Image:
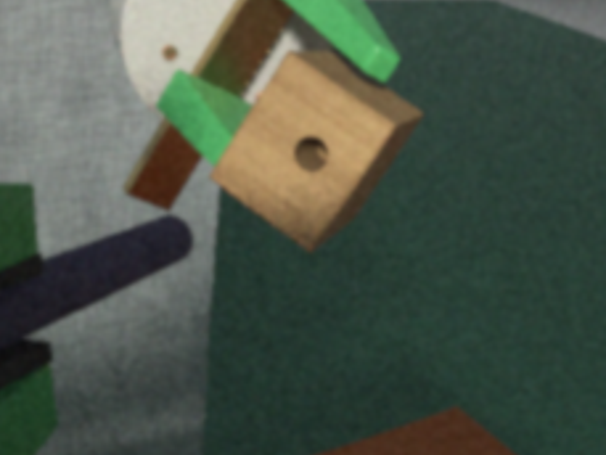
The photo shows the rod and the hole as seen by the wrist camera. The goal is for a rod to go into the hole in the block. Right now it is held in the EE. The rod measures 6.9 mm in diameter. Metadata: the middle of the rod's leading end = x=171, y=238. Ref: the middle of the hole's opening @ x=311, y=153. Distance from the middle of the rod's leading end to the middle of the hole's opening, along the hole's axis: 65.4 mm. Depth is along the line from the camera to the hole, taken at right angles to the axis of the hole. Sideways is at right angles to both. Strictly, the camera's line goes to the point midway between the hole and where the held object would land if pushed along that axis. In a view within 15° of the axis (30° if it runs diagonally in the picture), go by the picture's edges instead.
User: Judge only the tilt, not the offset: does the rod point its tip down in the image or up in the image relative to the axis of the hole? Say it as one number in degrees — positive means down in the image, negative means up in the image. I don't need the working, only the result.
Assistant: 0
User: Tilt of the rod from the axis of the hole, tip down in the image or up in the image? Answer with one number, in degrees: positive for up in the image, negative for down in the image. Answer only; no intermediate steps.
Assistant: 0
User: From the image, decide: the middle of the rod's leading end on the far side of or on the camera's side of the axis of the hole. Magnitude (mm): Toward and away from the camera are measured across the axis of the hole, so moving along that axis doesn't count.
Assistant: 4.3 mm to the far side
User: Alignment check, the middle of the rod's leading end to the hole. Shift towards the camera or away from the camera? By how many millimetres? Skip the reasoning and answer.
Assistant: 4.3 mm towards
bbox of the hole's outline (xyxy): [294, 136, 328, 171]
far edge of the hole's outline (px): x=295, y=160
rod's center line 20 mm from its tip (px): x=104, y=267
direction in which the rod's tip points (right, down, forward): [0.18, 0.01, 0.98]
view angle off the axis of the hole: 17°
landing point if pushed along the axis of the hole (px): x=301, y=179
